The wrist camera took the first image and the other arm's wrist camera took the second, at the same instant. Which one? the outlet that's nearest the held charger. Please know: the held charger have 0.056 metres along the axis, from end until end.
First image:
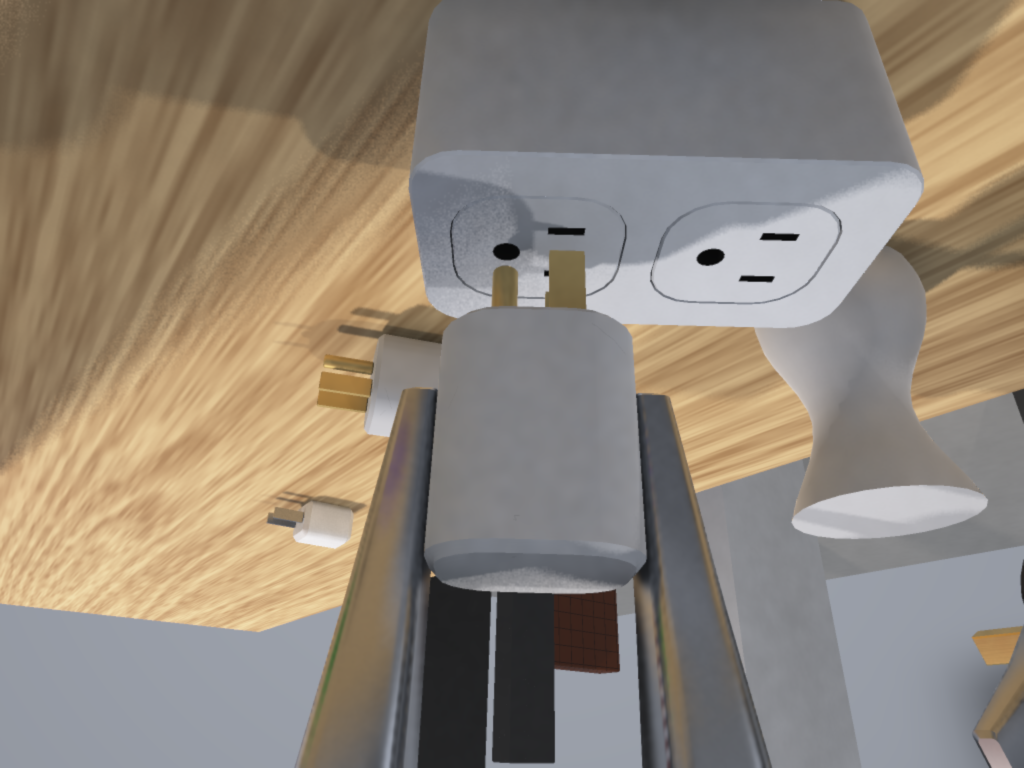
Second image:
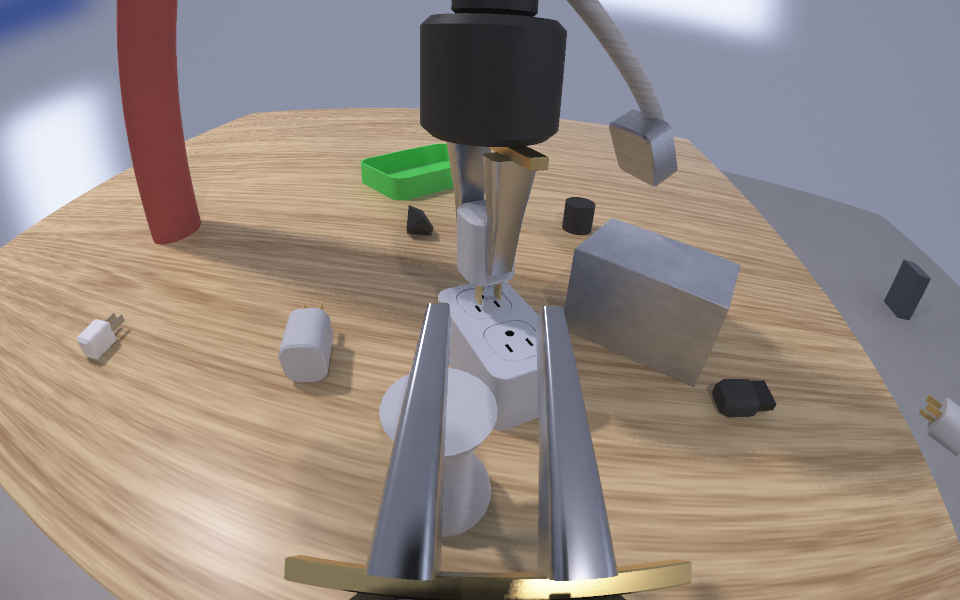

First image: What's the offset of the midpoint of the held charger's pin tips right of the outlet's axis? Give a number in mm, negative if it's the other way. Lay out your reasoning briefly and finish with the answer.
Tip at (536, 272), outlet at (537, 252)
Gap along the axis ≈ 4.7 mm
Pushed straight in, it lands at (536, 252)
Its miss has a component of 0.1 px left
Scale that way ≈ 5.21 px/mm
Offset = 0.1 / 5.21 = 0.0 mm
Answer: 0.0
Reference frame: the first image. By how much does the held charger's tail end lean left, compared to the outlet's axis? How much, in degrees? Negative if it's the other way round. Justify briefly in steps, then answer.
Tip at (536, 272)
50 mm back along its center line: (533, 533)
If it were straight, that would be at (535, 532)
The difference has a component of 1.4 px left
At about 6.47 px/mm, that's 1.4 / 6.47 = 0.2 mm
Its tail end leans asin(0.2 / 50) = 0° that way
Answer: 0
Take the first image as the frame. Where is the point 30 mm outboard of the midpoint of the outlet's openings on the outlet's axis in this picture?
(536, 391)
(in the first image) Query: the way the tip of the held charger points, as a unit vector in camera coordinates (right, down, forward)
[0.03, -0.88, 0.47]
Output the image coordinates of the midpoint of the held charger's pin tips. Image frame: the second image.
(484, 295)
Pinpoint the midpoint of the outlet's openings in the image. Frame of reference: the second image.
(483, 301)
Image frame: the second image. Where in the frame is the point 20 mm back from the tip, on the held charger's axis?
(485, 267)
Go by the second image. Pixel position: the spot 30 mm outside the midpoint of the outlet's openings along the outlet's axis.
(486, 259)
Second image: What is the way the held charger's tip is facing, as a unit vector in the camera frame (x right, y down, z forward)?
[-0.03, 0.82, 0.57]
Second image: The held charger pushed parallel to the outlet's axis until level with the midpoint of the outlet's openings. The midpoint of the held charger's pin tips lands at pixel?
(483, 301)
